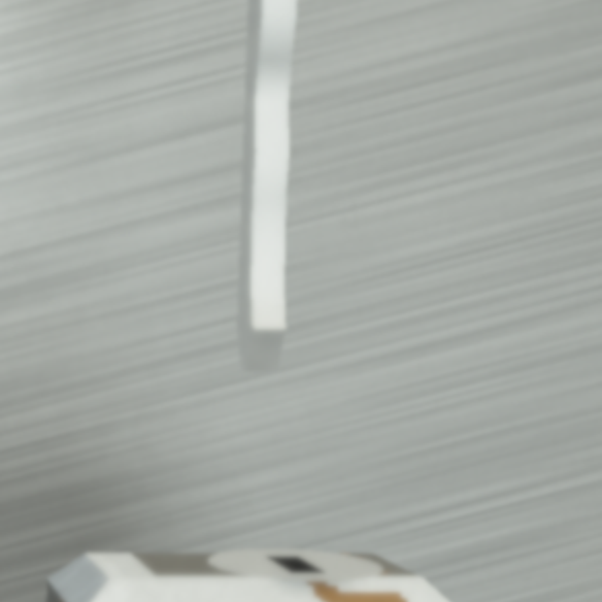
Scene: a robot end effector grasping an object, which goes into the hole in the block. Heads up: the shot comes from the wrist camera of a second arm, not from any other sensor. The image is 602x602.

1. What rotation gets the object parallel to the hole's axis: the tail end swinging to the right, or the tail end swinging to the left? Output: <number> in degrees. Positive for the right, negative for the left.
2
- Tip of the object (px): (259, 369)
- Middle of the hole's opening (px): (294, 564)
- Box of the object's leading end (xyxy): [241, 368, 277, 371]
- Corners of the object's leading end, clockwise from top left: (241, 369), (271, 368), (277, 370), (245, 371)
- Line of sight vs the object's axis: 86 degrees
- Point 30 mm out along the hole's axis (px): (325, 131)
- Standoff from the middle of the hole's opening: 13.8 mm
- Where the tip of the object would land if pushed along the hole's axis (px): (246, 558)
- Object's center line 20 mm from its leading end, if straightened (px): (277, 77)
